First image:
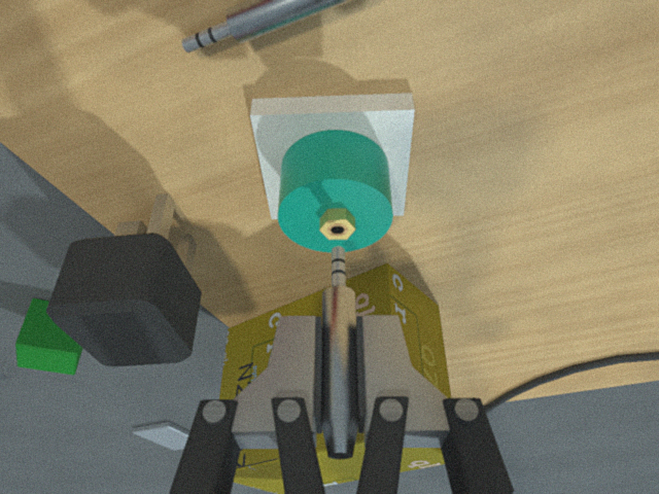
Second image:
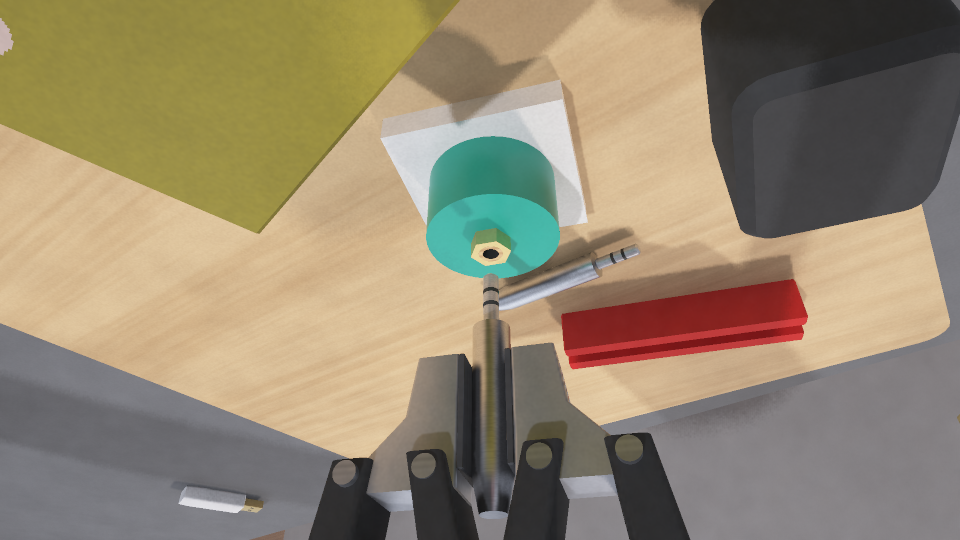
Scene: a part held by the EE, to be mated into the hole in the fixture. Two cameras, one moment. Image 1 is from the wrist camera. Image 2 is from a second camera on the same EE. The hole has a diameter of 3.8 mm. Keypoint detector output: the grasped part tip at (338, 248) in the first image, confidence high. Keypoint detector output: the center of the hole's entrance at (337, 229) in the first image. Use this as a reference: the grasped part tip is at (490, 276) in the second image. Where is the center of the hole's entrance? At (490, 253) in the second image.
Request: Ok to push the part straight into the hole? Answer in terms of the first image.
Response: Yes. It's lined up and straight, so push it straight in.
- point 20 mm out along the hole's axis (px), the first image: (338, 292)
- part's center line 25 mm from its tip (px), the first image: (339, 334)
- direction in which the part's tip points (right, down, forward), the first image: [0.00, -0.81, 0.59]
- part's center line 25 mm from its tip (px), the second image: (491, 374)
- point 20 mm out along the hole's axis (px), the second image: (491, 327)
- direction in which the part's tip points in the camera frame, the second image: [0.00, -0.80, 0.60]
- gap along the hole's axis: 6.4 mm
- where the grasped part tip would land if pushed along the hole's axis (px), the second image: (490, 254)
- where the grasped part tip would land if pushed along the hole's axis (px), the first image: (337, 229)
